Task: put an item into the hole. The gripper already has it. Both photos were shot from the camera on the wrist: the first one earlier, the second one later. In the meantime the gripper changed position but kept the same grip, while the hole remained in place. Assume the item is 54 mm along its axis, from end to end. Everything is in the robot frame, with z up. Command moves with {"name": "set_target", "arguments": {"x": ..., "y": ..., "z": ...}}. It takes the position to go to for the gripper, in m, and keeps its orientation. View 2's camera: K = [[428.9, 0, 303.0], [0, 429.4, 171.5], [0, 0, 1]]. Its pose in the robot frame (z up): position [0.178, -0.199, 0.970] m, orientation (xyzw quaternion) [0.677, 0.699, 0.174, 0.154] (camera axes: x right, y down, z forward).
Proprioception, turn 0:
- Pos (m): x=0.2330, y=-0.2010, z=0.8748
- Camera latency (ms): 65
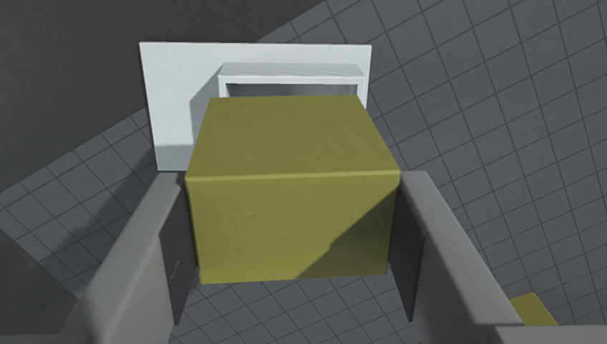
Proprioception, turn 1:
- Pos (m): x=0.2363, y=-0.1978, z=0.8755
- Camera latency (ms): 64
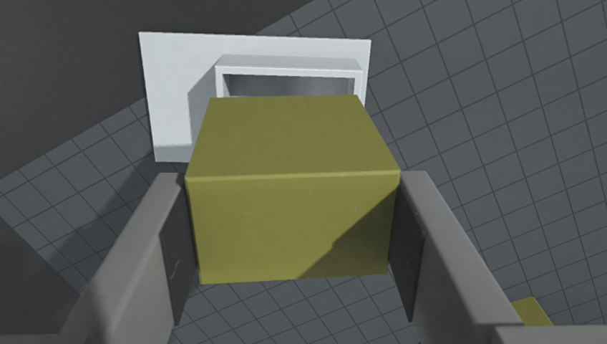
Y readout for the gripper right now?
-0.1978 m

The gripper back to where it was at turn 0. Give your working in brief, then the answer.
Now at x=0.2363, y=-0.1978, z=0.8755
Move by x=-0.0033, y=-0.0032, z=-0.0007
x: 0.2363 - 0.0033 = 0.2330
y: -0.1978 - 0.0032 = -0.2010
z: 0.8755 - 0.0007 = 0.8748
Answer: {"name": "set_target", "arguments": {"x": 0.2330, "y": -0.2010, "z": 0.8748}}

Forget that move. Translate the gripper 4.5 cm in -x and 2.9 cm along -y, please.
{"name": "set_target", "arguments": {"x": 0.1913, "y": -0.2268, "z": 0.8755}}
